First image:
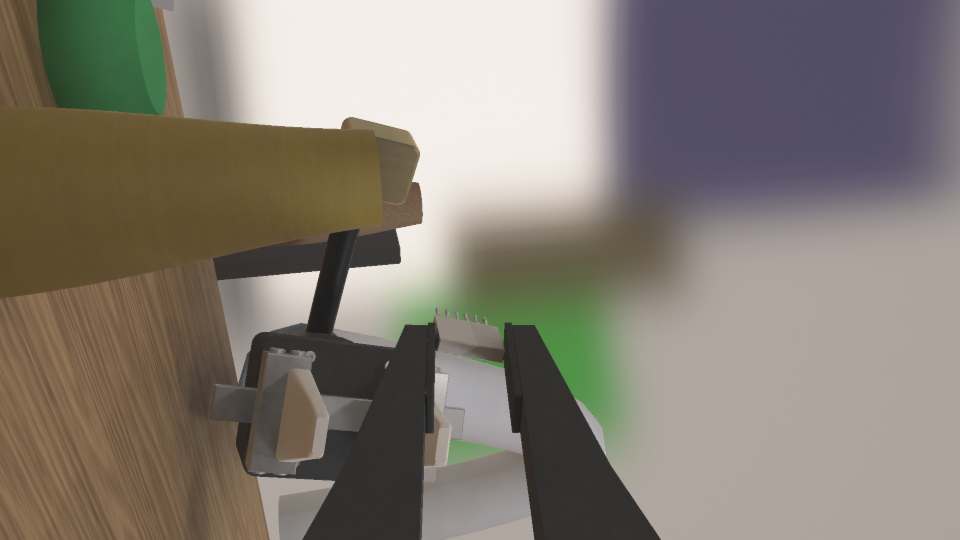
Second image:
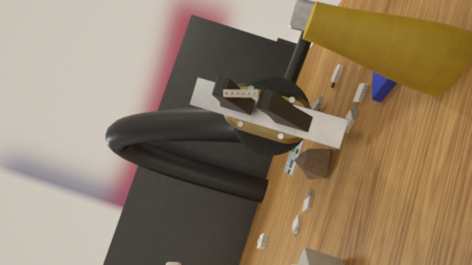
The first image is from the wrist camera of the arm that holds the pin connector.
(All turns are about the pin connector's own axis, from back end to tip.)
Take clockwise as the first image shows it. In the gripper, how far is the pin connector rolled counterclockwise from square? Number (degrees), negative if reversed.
-15
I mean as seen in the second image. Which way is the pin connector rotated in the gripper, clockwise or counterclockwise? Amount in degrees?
Counterclockwise, 15 deg
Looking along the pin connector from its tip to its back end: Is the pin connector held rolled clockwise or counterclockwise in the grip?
Counterclockwise
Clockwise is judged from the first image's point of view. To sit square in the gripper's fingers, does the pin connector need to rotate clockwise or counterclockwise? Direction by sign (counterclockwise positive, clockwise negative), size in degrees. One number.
15
